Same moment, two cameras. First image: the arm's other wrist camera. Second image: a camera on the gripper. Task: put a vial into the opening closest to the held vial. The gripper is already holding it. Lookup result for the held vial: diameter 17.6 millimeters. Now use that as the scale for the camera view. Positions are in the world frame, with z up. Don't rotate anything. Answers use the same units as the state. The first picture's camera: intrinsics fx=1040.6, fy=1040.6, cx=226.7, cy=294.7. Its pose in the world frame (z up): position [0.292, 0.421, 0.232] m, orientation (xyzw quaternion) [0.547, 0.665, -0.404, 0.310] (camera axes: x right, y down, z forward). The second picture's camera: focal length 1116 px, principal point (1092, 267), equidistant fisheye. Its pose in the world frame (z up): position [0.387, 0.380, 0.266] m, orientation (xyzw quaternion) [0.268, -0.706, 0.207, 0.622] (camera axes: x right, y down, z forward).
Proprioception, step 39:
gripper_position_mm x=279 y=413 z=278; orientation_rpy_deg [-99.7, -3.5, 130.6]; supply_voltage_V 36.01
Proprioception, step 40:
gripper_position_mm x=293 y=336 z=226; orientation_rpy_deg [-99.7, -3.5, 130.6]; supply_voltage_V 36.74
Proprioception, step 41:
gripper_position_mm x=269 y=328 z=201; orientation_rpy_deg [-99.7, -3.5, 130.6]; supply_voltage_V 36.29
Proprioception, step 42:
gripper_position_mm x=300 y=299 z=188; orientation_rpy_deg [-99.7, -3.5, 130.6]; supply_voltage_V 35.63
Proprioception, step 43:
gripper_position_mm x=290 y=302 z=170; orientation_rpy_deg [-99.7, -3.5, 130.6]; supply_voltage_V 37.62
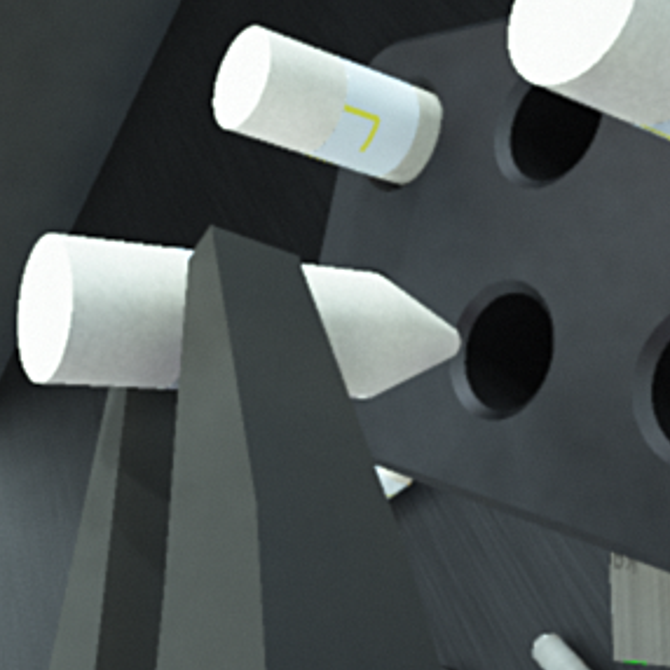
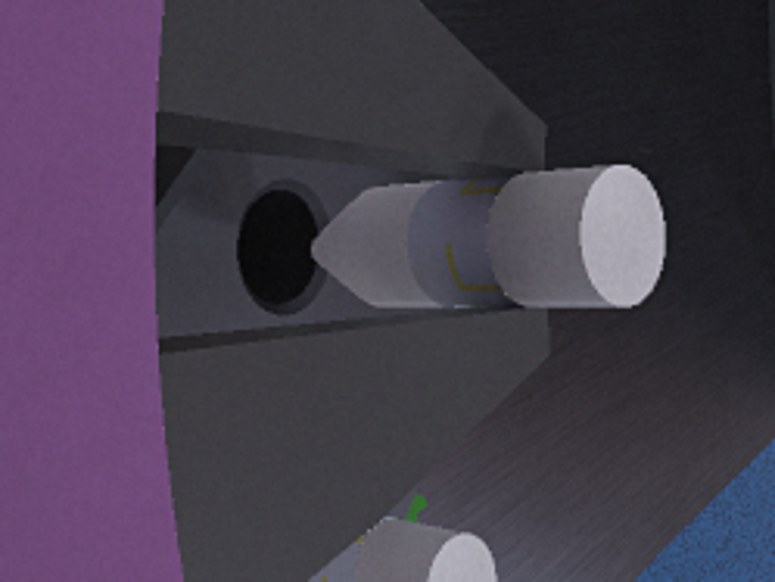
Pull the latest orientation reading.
[-99.7, -3.5, 130.6]

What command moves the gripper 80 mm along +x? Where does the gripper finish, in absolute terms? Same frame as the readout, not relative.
x=370 y=302 z=170

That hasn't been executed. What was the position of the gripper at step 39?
x=279 y=413 z=278
